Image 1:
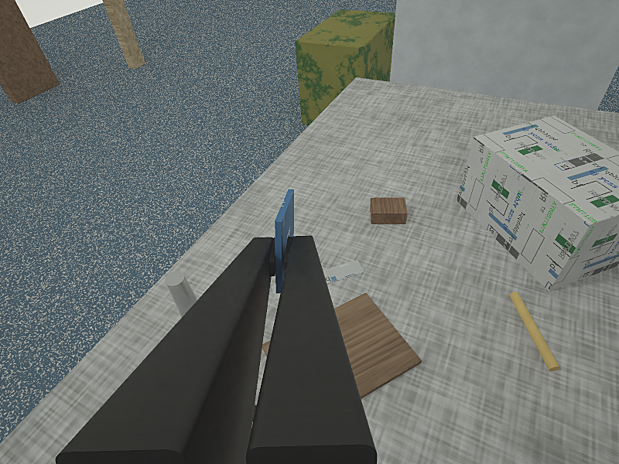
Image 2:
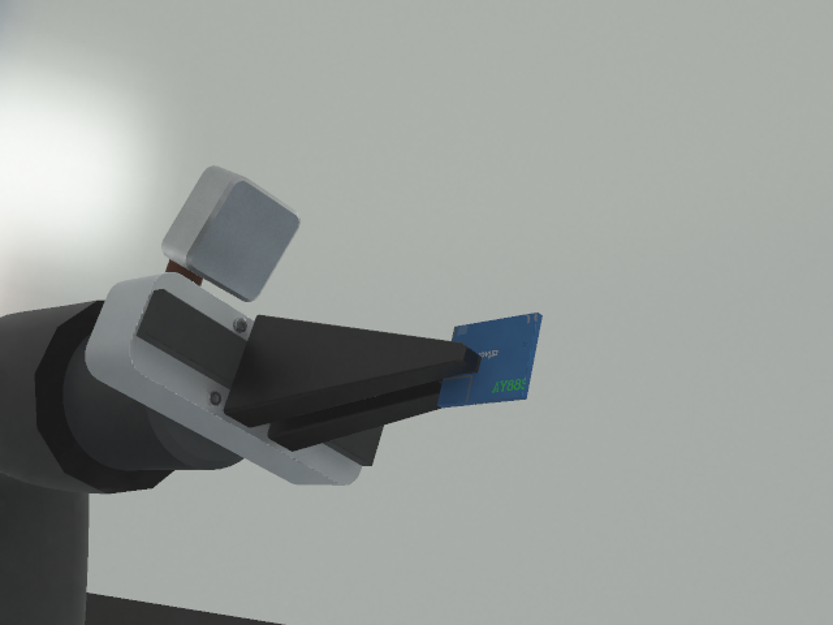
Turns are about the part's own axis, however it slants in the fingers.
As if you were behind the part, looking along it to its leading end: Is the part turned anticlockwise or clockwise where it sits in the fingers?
Clockwise
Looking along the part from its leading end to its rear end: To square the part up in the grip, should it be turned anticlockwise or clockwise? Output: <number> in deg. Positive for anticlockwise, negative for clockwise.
-4
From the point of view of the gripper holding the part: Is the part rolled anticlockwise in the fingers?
No
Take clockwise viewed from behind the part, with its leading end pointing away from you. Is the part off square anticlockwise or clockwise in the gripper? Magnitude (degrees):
Clockwise, 4 degrees
